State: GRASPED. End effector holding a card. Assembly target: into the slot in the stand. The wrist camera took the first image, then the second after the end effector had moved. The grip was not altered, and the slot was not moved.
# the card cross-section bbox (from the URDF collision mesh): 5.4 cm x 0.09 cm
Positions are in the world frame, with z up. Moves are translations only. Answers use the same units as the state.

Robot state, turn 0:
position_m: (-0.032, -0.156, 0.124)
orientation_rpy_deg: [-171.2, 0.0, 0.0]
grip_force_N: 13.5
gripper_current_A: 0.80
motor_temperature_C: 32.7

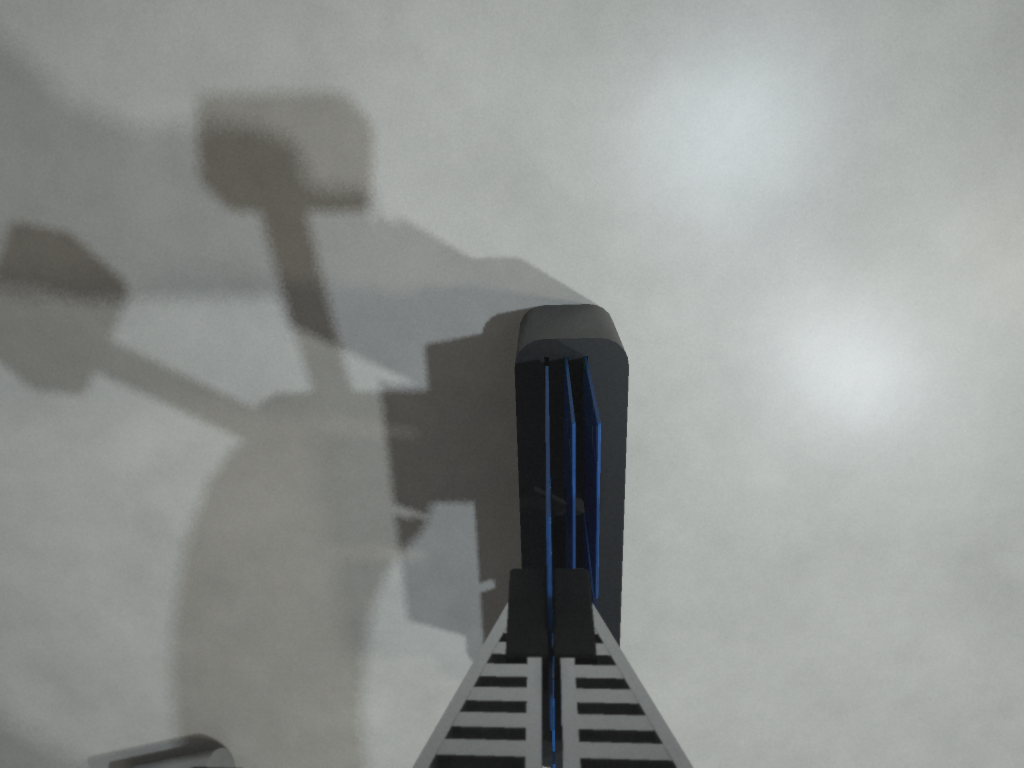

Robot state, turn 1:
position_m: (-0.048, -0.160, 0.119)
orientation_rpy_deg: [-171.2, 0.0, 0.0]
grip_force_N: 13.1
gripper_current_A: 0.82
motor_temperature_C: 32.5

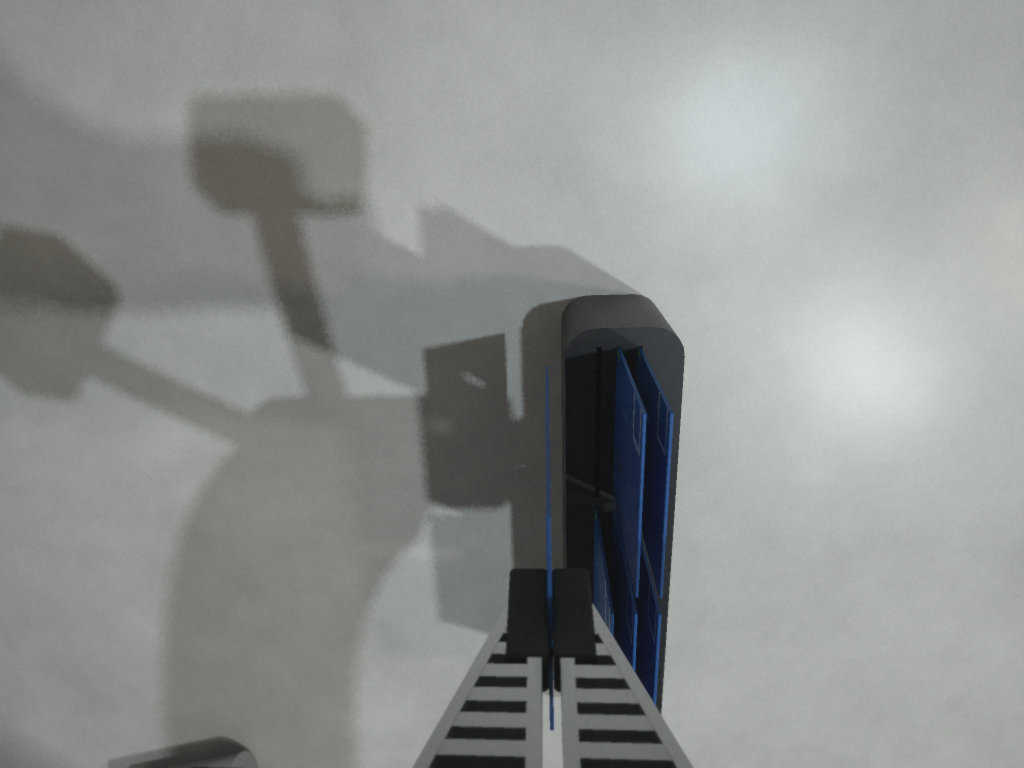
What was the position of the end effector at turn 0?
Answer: (-0.032, -0.156, 0.124)
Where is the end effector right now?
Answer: (-0.048, -0.160, 0.119)
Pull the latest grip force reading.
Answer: 13.1 N
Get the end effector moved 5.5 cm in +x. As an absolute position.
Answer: (0.007, -0.160, 0.119)
